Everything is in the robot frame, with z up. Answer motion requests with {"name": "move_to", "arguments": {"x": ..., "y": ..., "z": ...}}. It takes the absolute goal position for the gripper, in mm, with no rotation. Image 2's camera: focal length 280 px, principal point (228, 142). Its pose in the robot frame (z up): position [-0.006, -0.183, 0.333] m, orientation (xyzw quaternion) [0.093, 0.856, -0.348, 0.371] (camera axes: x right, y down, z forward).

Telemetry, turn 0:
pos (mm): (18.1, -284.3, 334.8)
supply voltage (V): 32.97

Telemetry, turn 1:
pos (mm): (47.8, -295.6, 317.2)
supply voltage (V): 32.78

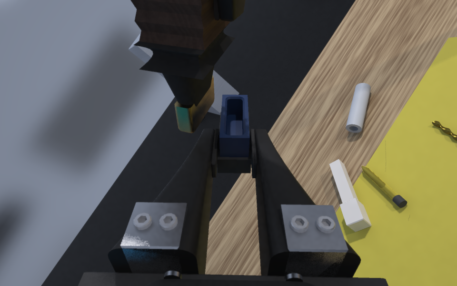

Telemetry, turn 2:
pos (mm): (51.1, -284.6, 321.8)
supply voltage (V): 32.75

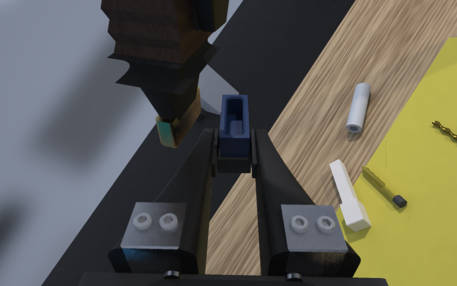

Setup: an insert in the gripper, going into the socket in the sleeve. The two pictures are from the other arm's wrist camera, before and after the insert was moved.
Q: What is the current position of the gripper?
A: (51.1, -284.6, 321.8)
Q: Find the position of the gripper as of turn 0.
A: (18.1, -284.3, 334.8)
